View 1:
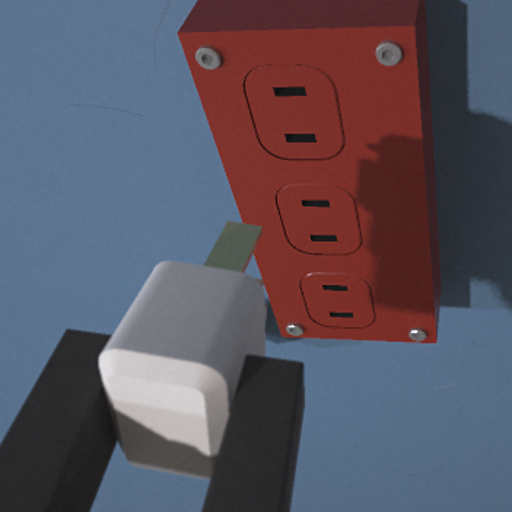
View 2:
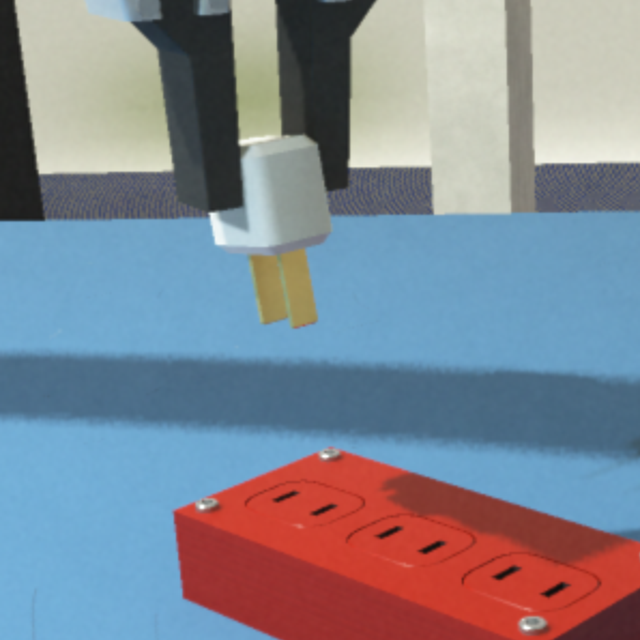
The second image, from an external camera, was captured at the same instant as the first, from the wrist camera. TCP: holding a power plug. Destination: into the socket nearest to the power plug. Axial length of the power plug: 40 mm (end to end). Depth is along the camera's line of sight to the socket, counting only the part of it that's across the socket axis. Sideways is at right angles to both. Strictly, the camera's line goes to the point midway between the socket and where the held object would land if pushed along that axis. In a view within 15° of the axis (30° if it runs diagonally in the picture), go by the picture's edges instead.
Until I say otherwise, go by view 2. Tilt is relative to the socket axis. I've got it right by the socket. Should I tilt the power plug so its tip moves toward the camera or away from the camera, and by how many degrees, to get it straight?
Tip away from the camera, 6°
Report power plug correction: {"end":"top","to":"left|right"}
{"end":"top","to":"right"}
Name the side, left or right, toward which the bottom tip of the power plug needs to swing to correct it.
left
